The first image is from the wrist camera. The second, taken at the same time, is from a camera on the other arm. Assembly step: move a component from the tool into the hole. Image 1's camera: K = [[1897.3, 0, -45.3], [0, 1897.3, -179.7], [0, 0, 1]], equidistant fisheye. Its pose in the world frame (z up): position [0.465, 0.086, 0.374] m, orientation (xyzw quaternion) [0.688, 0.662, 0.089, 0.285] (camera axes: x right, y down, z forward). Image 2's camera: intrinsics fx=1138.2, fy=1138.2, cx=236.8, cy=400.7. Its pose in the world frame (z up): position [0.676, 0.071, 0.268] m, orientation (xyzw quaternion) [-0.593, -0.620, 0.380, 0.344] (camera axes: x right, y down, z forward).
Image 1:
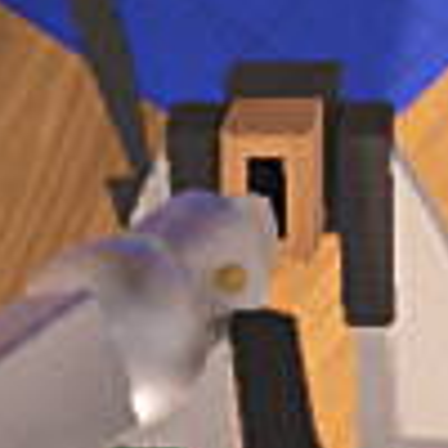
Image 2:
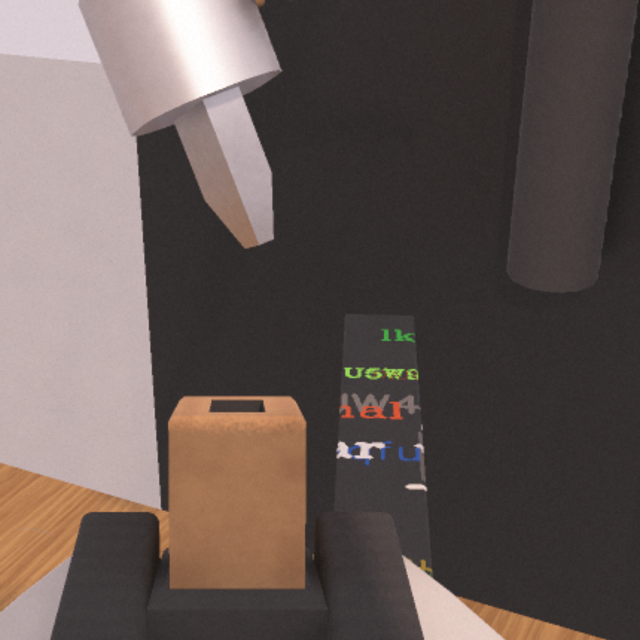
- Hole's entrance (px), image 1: [266, 199]
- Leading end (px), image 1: [268, 214]
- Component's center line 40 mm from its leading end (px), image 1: [34, 392]
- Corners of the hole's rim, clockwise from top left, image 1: [246, 157], [285, 157], [286, 240], [248, 239]
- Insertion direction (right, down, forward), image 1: [0.28, -0.14, 0.95]
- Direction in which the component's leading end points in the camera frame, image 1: [0.60, -0.21, 0.77]
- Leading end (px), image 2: [259, 244]
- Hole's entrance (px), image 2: [237, 405]
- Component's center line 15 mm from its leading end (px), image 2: [186, 56]
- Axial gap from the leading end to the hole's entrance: 12.3 mm
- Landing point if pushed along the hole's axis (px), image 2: [258, 402]
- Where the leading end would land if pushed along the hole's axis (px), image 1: [282, 175]
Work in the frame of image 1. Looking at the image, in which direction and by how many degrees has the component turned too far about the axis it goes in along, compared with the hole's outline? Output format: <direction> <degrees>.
counterclockwise 19
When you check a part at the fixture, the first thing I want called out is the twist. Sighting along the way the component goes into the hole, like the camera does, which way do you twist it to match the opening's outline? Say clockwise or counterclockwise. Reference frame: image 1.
clockwise
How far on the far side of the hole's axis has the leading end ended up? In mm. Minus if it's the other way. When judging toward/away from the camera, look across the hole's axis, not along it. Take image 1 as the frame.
-3.1
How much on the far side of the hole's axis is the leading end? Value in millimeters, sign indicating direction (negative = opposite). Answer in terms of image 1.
-3.1
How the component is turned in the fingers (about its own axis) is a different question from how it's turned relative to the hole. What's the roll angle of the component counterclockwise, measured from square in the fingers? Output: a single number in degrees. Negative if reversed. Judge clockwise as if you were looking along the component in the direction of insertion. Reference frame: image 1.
21
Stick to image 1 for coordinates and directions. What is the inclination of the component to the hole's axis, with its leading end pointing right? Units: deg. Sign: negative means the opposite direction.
19
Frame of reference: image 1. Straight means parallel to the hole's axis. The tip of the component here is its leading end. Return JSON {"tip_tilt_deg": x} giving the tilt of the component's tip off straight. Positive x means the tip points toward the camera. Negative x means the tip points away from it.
{"tip_tilt_deg": 12}
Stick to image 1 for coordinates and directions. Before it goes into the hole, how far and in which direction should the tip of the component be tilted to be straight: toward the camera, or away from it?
12° away from the camera
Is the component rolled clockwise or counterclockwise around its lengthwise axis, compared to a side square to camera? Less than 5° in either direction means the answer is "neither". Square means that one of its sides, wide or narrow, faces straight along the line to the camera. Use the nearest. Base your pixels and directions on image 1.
Clockwise
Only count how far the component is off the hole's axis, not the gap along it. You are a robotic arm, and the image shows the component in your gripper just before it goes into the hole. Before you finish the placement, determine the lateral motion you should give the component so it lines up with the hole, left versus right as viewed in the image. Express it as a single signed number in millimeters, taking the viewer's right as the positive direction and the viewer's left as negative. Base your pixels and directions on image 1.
-0.7 mm
